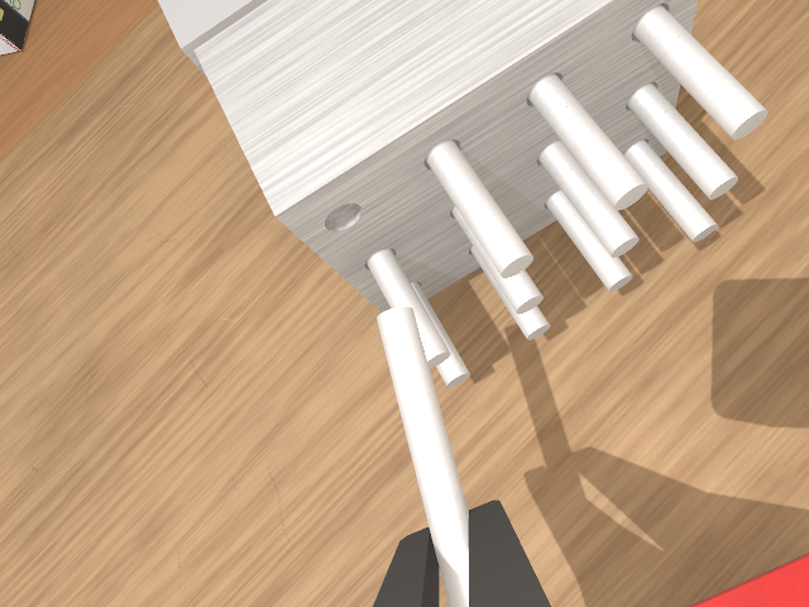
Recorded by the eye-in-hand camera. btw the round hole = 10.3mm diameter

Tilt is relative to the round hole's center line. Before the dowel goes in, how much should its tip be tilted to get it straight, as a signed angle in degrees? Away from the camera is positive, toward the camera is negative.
+5°
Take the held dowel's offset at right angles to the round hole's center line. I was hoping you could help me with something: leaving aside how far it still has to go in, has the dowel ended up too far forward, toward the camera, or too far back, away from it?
forward
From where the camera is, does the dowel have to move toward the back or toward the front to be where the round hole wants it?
back
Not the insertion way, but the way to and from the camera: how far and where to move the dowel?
6 mm farther from the camera
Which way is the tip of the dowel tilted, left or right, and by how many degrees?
Right, 13 degrees
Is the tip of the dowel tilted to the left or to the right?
The tip is tilted to the right.
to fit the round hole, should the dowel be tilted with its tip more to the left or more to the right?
left
